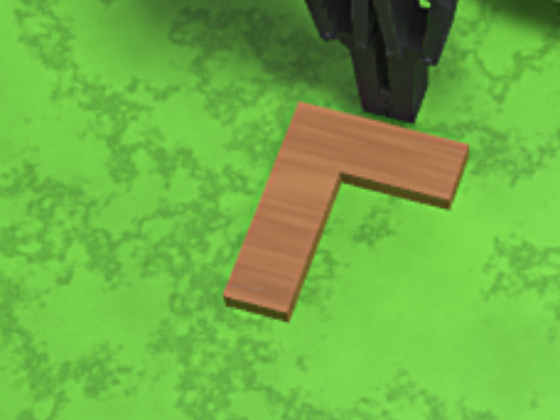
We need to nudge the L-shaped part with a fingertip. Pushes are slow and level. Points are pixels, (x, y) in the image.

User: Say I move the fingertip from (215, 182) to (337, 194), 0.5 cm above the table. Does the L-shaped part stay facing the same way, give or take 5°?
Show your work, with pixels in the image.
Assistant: In the image, it goes mostly right.
The center of mass is at (331, 194).
The push's line passes through the center of mass.
Pushing right, through the center of mass, slides it with almost no turn.
Answer: Yes.
